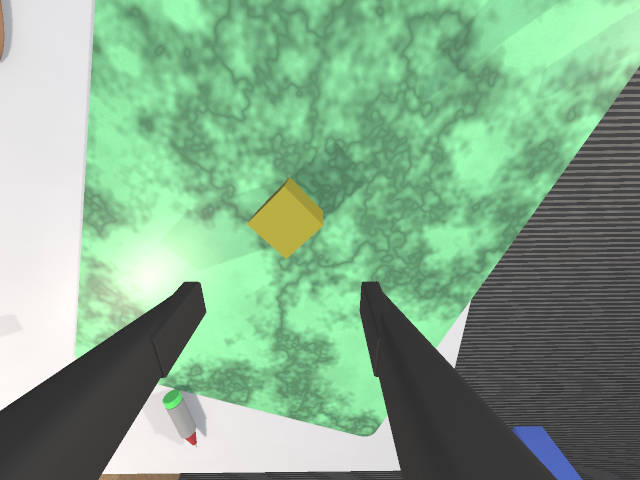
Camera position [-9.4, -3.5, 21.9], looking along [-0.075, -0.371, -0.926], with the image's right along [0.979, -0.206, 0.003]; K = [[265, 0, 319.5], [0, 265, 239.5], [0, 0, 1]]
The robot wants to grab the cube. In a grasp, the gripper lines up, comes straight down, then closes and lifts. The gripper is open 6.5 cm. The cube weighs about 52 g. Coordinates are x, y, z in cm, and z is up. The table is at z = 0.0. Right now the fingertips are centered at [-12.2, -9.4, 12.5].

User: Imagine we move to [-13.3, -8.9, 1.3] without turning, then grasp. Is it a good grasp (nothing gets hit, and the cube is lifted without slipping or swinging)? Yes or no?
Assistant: Yes

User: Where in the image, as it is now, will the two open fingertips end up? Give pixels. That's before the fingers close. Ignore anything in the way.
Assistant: [244, 213] and [325, 213]

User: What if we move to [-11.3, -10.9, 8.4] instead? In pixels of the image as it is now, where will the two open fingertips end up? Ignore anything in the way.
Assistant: [256, 274] and [368, 274]

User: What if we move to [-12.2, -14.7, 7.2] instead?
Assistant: [264, 316] and [360, 315]

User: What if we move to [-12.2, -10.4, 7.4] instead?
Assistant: [243, 262] and [350, 261]

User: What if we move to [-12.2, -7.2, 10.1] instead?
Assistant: [208, 229] and [345, 228]
